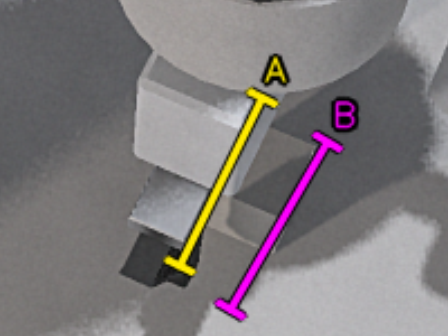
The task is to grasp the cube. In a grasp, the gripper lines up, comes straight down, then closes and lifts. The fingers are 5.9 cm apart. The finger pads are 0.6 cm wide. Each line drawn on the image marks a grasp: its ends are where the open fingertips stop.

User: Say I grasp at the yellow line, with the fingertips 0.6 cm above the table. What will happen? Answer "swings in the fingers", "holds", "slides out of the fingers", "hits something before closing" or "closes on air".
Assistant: holds
